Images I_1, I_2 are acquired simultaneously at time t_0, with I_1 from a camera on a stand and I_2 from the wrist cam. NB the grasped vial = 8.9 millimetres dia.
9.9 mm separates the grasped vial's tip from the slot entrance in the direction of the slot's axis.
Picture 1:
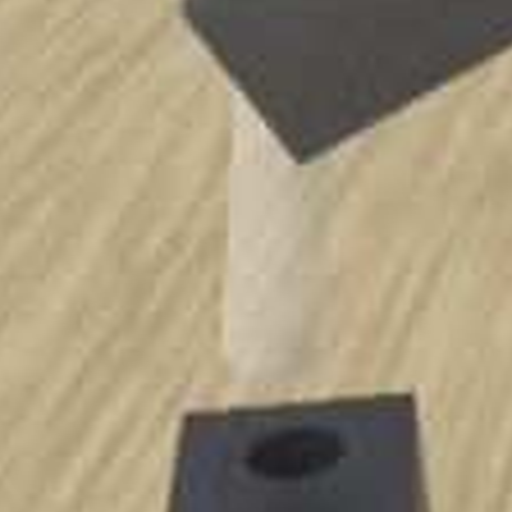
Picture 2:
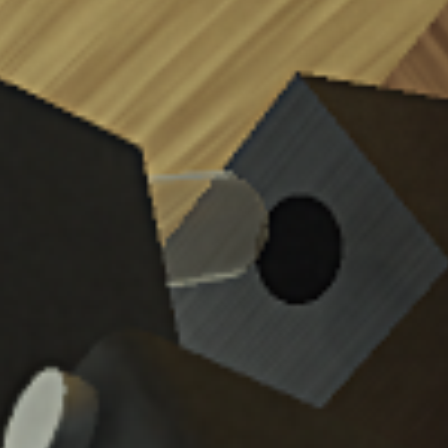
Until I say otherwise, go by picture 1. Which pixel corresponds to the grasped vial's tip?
(271, 358)
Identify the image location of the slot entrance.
(294, 453)
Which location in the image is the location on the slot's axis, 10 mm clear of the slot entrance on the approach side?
(279, 363)
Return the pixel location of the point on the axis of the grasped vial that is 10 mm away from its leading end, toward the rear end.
(277, 264)
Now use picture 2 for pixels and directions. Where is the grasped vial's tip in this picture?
(225, 224)
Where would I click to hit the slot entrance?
(297, 249)
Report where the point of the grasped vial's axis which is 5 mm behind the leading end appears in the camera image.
(191, 228)
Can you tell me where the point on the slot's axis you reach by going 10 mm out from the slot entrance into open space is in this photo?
(219, 243)
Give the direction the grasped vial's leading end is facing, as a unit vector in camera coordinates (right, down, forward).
[0.66, -0.08, 0.75]
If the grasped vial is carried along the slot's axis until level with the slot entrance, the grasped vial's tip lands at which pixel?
(302, 231)
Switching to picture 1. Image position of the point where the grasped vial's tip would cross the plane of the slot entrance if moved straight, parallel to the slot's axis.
(286, 446)
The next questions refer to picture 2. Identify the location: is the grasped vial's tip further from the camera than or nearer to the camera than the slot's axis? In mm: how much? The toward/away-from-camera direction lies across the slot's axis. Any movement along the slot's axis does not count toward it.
0.3 mm nearer
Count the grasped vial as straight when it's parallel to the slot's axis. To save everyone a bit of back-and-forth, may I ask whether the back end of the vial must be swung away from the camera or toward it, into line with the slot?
Away
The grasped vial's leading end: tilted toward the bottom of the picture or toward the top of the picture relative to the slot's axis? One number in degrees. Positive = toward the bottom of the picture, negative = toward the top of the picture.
-6
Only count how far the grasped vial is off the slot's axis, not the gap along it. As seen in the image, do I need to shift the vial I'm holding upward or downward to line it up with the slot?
downward
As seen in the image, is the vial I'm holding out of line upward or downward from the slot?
upward
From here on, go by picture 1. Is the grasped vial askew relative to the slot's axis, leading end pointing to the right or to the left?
Left
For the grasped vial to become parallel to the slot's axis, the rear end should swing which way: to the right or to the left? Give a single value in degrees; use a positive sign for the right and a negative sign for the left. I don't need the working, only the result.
-11
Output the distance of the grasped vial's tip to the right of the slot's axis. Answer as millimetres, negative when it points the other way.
-0.7
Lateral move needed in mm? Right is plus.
0.7 mm
